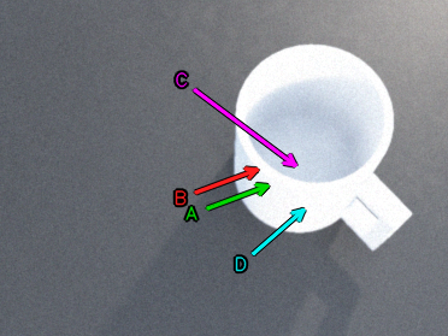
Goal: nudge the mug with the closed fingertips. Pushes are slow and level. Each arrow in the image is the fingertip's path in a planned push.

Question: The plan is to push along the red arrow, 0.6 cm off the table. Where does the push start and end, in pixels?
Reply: From (196, 192) to (256, 169)

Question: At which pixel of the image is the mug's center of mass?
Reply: (311, 158)

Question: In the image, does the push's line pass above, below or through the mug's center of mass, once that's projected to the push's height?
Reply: Above it

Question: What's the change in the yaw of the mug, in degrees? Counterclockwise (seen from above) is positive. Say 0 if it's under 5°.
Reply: -7
